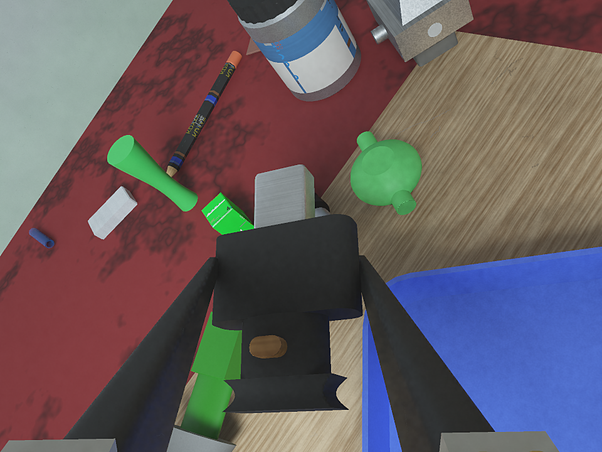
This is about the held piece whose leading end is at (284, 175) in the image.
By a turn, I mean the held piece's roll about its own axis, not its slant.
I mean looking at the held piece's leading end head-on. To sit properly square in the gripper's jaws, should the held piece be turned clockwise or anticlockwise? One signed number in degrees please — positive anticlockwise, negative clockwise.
23

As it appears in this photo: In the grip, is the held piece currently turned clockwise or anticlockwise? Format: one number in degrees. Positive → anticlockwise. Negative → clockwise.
23

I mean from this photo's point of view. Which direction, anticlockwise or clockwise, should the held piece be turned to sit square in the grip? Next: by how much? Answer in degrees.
clockwise, 23°

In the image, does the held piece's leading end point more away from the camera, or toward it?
away

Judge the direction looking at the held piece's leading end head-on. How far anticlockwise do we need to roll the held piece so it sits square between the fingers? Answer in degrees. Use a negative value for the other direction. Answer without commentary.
23
